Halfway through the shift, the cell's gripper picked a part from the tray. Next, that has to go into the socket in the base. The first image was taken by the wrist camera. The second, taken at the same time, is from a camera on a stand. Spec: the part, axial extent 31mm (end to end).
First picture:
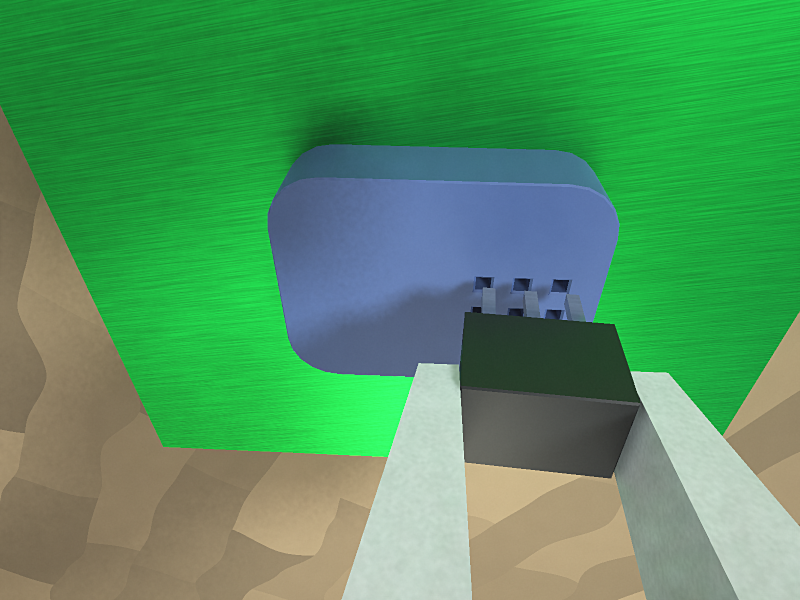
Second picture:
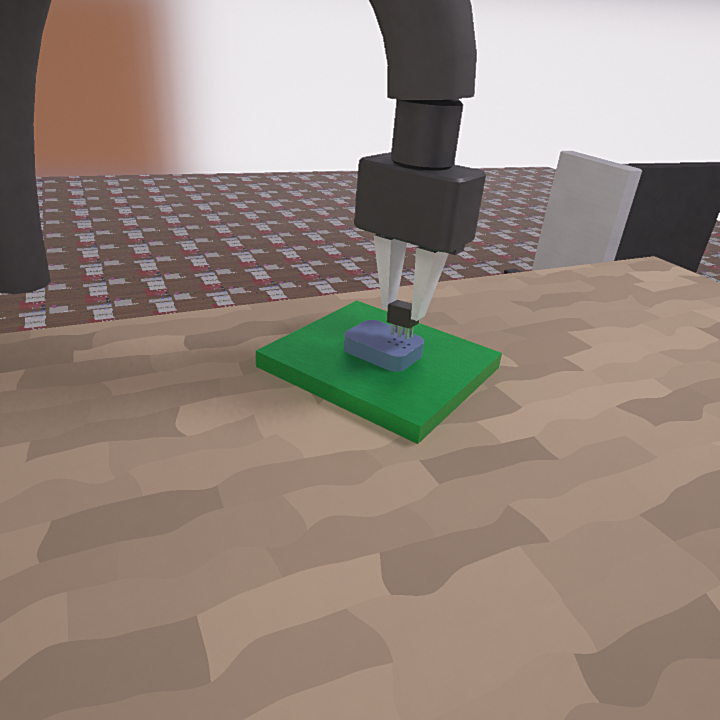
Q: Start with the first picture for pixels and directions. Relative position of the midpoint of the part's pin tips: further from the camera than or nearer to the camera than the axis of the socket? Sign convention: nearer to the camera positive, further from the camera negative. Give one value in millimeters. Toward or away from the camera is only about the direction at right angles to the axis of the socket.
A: +2.4
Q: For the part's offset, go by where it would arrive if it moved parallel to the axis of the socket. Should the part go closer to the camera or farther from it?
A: Farther
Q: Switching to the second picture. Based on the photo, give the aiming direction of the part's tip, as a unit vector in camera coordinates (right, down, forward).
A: [-0.04, 0.91, 0.42]
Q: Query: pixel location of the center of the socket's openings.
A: [399, 343]
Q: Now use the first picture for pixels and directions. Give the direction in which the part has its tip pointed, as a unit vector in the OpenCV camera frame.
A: [0.12, -0.57, 0.81]
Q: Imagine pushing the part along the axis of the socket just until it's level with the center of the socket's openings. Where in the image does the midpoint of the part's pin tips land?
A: [522, 291]
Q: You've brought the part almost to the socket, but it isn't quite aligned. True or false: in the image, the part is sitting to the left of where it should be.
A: False
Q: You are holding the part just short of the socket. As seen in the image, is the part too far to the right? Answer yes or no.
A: Yes
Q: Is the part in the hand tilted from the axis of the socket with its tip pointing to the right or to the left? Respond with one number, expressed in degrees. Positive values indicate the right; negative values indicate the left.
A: +3
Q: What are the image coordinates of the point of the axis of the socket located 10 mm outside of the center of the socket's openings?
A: [525, 332]
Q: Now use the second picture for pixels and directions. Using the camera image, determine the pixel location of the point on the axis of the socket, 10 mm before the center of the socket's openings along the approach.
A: [400, 333]
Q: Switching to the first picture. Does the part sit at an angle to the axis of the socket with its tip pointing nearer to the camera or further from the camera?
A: further
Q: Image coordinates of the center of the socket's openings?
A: [519, 301]
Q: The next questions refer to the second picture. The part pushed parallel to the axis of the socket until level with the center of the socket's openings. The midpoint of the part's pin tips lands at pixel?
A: [400, 342]
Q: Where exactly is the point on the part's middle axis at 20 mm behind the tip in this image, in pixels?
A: [403, 315]
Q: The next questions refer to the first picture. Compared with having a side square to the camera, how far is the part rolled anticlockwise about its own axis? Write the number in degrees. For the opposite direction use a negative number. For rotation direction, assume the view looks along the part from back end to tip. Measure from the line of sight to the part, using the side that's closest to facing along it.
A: -13
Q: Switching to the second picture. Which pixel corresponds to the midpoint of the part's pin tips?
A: [401, 335]
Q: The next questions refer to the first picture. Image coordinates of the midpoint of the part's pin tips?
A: [526, 312]
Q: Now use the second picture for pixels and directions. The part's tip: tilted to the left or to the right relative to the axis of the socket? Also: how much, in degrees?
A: 3° right
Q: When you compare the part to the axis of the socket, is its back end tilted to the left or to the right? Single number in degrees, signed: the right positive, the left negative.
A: -3
